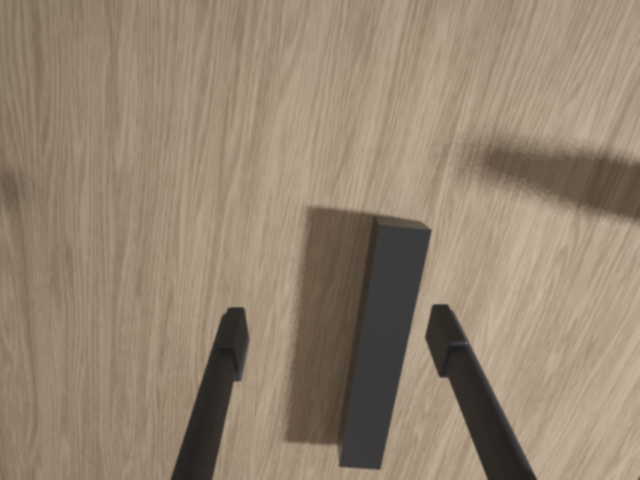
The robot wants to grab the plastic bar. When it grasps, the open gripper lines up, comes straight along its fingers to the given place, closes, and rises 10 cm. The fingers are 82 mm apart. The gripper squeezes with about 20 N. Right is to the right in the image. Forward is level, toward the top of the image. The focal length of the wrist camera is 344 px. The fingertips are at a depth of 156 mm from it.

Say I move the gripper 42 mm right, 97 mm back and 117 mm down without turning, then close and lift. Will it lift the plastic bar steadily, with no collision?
Yes.

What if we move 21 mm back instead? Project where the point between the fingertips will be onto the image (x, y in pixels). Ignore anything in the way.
[337, 362]

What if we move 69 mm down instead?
[330, 267]
